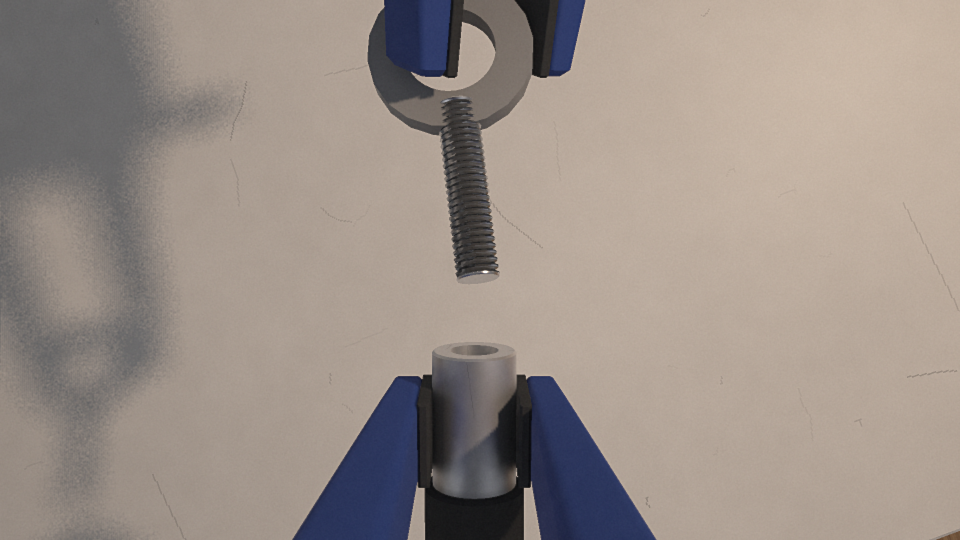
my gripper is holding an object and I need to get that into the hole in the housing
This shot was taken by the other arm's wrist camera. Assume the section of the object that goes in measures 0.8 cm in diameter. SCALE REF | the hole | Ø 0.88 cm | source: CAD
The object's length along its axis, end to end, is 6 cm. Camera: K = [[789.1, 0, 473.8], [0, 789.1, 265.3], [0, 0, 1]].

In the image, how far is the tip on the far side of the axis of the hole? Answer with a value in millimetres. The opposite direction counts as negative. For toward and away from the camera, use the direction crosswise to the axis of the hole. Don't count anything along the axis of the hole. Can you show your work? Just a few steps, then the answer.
Tip at (478, 279), hole at (474, 350)
Gap along the axis ≈ 13.0 mm
Pushed straight in, it lands at (478, 351)
Its miss has a component of 1.3 px towards the camera
Scale that way ≈ 1.2 px/mm
Offset = 1.3 / 1.2 = 1.1 mm
So: -1.1
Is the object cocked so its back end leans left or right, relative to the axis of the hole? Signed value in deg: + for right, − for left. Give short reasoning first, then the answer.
Tip at (478, 279)
30 mm back along its center line: (459, 122)
If it were straight, that would be at (478, 106)
The difference has a component of 19.7 px left
At about 5.59 px/mm, that's 19.7 / 5.59 = 3.5 mm
Its back end leans asin(3.5 / 30) = 7° that way, so its tip points right
So: -7
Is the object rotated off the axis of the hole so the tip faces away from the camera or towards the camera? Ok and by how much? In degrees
20° towards
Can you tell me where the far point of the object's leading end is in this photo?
(479, 283)
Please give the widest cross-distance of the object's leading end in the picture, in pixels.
43
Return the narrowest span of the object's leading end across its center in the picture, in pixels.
10
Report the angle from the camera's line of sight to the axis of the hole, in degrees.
78
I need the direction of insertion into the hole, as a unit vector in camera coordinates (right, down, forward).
[0.00, 0.99, 0.11]
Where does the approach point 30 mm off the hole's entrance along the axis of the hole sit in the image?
(474, 182)
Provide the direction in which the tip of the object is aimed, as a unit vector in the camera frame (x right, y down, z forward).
[0.12, 0.96, -0.24]
